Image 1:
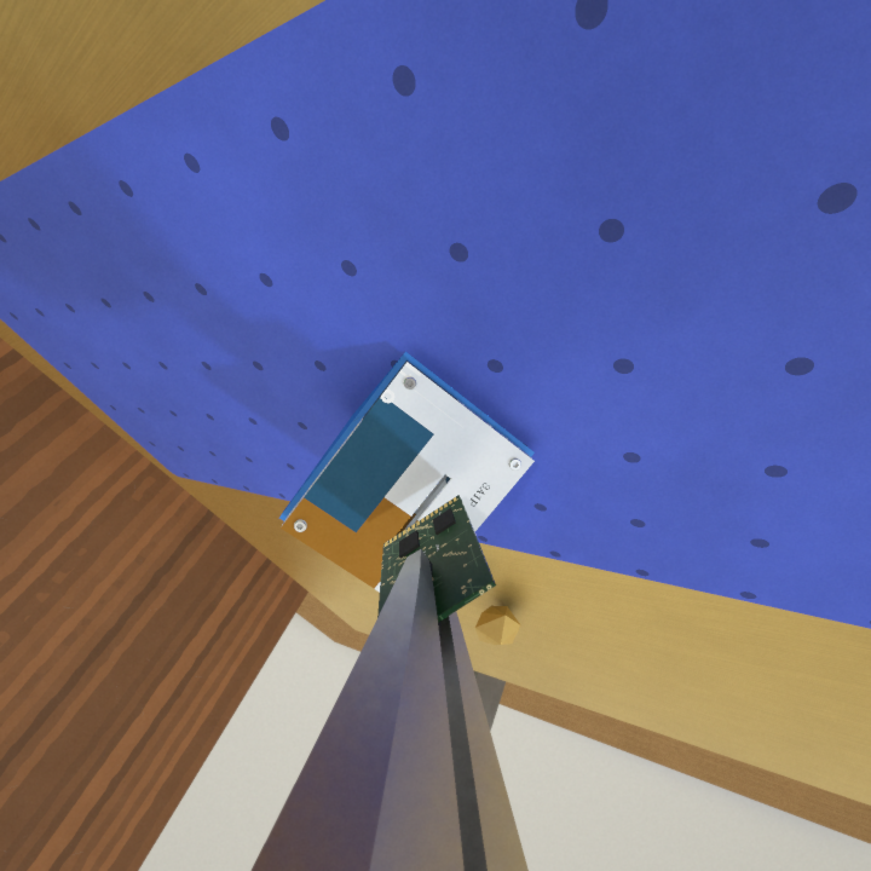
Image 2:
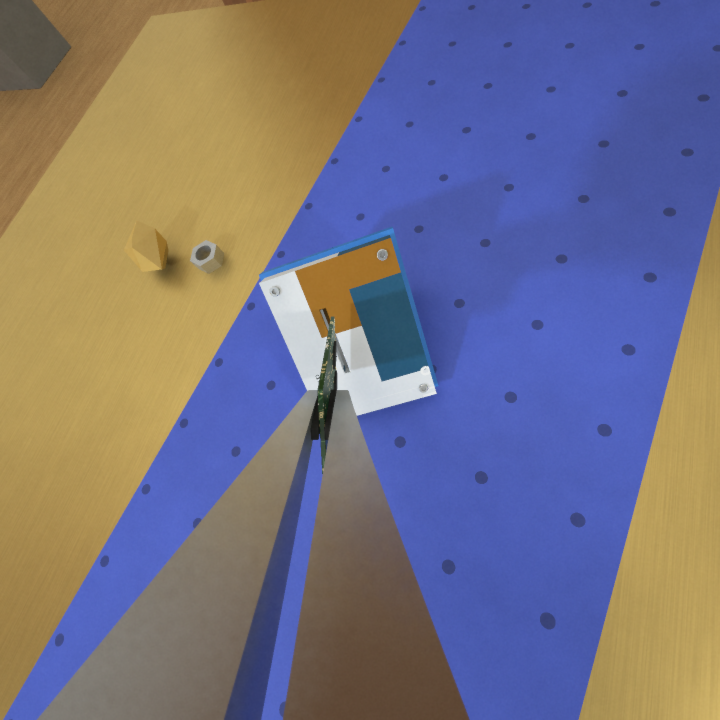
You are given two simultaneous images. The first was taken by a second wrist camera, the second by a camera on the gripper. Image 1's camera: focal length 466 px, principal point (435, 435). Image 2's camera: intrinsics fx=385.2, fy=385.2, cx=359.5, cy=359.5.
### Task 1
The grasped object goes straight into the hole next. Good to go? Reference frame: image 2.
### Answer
Not yet. Twist the grasped object 19° counterclockwise, as seen from its tail end. Then slide it straight in.
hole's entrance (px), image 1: (420, 510)
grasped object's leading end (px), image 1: (422, 520)
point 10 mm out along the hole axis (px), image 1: (421, 521)
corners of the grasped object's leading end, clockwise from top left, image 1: (383, 543), (458, 494), (461, 497), (385, 546)
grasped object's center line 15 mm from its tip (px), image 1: (424, 537)
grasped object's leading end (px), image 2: (333, 350)
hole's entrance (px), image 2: (335, 342)
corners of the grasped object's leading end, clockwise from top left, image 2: (330, 316), (334, 316), (336, 382), (333, 382)
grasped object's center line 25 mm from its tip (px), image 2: (330, 376)
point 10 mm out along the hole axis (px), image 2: (333, 350)
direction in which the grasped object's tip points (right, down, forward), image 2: [-0.01, -0.44, 0.90]
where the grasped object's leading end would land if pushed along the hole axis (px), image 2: (335, 342)
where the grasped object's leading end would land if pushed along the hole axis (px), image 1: (420, 510)
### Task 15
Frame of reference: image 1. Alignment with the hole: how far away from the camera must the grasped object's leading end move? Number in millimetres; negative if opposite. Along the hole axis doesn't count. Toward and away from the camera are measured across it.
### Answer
0.1
